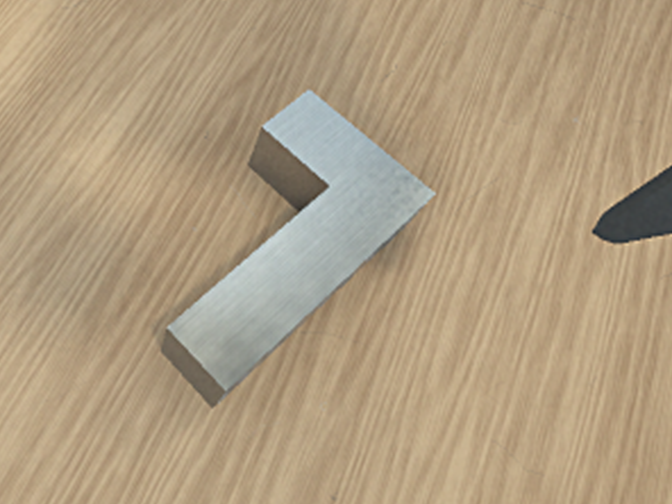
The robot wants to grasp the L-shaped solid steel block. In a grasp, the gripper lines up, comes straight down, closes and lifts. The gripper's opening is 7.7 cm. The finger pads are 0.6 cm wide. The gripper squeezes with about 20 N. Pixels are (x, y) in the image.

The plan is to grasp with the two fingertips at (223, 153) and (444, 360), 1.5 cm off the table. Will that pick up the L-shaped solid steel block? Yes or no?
Yes
